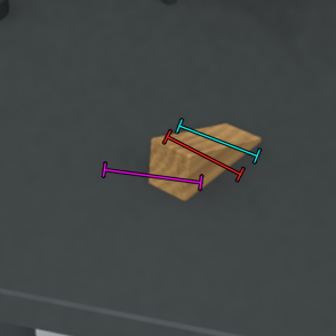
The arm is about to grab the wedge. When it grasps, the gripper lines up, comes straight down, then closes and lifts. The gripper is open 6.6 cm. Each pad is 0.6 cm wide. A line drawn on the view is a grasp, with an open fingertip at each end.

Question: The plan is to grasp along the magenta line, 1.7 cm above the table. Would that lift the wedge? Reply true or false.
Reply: false
